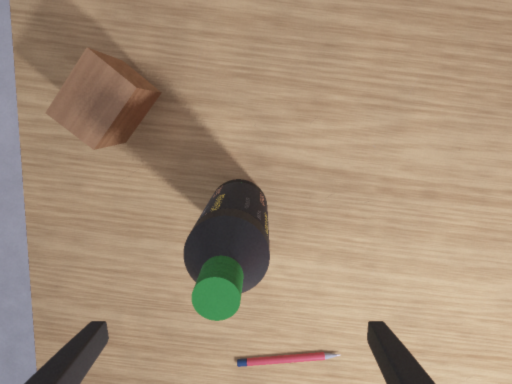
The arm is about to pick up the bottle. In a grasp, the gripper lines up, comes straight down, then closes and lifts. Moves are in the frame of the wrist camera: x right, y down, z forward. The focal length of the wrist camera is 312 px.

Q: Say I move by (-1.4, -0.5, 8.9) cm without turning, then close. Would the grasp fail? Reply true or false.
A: false

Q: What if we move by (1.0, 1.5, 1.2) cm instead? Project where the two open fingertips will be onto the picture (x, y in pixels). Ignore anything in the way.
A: (143, 352) and (380, 353)

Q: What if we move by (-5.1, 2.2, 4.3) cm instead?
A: (50, 335) and (240, 335)

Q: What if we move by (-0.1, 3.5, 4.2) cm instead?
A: (143, 361) and (336, 361)

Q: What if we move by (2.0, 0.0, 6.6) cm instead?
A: (192, 281) and (360, 281)

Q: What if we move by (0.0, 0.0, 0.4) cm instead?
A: (112, 325) and (363, 325)

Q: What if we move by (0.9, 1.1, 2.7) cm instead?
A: (153, 329) and (366, 329)

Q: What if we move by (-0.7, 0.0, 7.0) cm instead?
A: (151, 280) and (315, 279)

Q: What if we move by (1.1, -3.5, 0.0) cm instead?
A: (136, 240) and (396, 238)
